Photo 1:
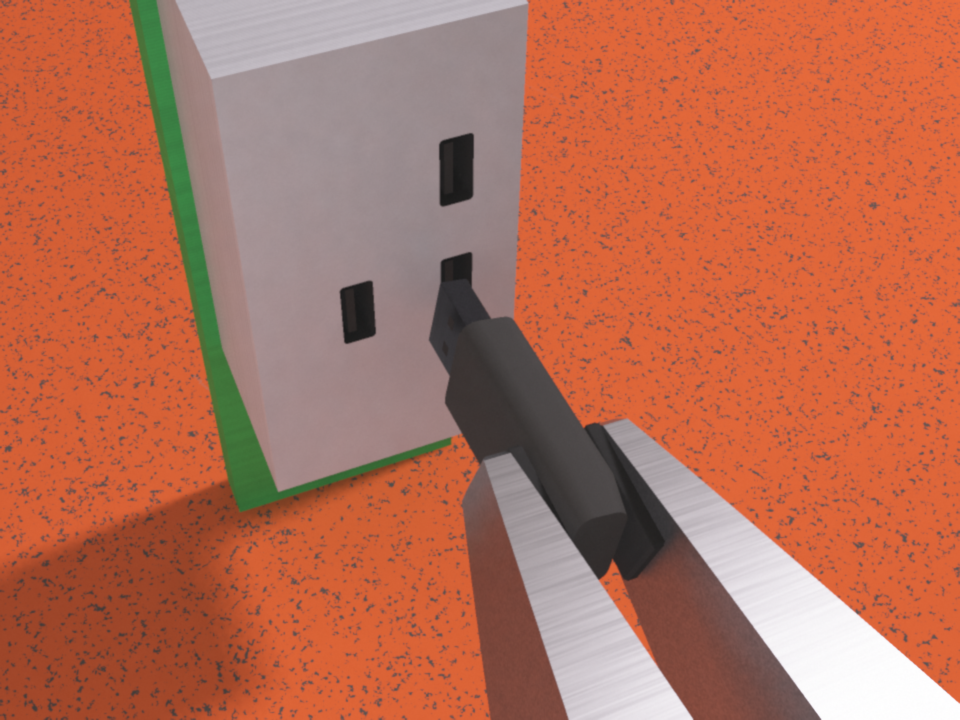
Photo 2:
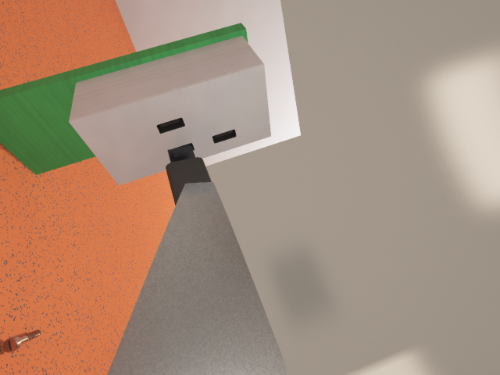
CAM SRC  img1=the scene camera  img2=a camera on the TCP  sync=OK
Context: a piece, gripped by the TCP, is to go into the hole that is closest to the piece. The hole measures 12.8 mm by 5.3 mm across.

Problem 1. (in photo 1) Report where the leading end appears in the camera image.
(446,309)

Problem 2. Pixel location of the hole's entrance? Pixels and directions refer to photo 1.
(456,284)

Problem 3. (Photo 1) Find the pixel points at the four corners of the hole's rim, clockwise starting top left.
(440,260), (472,250), (471,307), (440,316)

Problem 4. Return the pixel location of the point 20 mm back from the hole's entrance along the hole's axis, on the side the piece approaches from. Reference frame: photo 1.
(506,375)

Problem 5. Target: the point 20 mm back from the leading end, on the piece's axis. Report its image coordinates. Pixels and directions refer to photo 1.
(500,397)

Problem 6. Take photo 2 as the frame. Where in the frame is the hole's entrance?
(181,150)

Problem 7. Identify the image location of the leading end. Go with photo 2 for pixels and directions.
(179,150)

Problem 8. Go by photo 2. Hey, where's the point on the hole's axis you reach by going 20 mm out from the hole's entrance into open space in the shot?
(188,176)

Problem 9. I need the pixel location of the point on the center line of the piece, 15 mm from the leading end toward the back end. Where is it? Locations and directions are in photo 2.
(186,170)

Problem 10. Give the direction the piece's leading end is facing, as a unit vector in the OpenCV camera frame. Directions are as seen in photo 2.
[-0.36, -0.71, 0.61]

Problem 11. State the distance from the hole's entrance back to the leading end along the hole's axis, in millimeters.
4

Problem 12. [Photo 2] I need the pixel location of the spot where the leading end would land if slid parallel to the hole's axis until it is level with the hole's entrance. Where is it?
(178,145)

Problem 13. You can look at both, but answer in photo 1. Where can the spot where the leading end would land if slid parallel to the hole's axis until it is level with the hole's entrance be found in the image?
(437,292)

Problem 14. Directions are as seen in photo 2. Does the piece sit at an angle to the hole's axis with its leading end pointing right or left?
Left

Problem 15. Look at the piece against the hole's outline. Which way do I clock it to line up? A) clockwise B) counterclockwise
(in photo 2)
B

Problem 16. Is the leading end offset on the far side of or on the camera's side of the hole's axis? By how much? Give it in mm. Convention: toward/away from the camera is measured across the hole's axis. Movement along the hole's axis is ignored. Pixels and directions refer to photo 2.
3 mm to the camera's side

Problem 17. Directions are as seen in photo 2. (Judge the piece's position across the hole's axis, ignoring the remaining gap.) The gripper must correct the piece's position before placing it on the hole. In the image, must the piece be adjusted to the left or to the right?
To the right

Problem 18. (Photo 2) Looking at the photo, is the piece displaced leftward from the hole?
Yes

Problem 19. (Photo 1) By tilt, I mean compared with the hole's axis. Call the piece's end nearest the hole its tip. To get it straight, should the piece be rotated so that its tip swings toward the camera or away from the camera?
Toward the camera

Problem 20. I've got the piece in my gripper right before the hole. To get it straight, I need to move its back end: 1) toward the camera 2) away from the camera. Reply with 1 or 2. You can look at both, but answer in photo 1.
2
